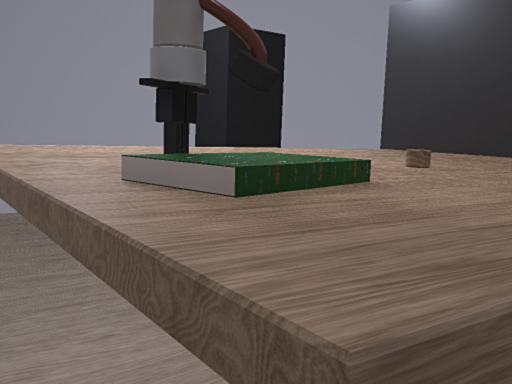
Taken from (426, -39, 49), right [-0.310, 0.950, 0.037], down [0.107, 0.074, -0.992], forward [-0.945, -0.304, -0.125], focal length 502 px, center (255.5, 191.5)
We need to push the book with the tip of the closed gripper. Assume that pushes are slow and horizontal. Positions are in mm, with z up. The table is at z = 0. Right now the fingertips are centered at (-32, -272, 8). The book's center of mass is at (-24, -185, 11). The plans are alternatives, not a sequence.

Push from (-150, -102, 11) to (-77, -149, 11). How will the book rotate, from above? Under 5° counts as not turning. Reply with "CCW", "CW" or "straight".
straight

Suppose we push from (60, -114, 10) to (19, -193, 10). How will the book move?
It slides, and turns clockwise by about 20° (seen from above).

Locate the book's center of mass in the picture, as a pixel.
(255, 169)

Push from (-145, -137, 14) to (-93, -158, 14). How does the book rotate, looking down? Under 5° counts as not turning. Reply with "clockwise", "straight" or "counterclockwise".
straight

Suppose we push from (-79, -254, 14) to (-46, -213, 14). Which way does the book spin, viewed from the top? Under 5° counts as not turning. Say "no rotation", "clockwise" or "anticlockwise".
no rotation

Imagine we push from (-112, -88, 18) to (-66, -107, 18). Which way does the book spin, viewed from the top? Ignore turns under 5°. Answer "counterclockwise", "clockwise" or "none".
clockwise

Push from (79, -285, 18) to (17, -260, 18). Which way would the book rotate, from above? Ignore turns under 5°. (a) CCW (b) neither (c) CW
c

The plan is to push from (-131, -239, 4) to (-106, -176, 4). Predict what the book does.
It slides, and turns clockwise by about 20° (seen from above).

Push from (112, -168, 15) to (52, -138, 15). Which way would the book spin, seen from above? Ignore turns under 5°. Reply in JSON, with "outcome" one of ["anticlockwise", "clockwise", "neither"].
{"outcome": "anticlockwise"}

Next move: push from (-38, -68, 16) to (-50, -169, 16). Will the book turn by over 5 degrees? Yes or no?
Yes

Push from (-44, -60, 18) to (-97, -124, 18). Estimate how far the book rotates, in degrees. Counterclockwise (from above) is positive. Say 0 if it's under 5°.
19

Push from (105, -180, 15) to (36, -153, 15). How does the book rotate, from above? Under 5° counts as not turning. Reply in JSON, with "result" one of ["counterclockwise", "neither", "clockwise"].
{"result": "counterclockwise"}

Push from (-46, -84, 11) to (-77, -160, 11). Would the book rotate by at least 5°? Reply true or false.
true

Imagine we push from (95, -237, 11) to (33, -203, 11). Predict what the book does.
It slides along with almost no turn.
